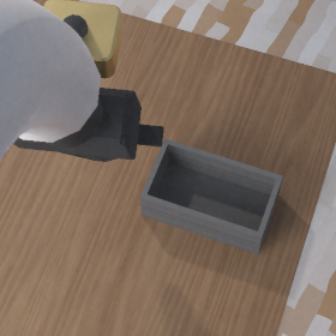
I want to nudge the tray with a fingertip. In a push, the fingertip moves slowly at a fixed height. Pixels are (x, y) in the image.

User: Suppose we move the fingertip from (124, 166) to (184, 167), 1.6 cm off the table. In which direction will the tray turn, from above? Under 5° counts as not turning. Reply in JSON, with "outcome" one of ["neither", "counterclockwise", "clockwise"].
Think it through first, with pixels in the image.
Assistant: In the image, it goes mostly right.
The center of mass is at (211, 197).
The push's line passes above the center of mass.
Pushing right, above the center of mass, turns it clockwise.
Answer: {"outcome": "clockwise"}
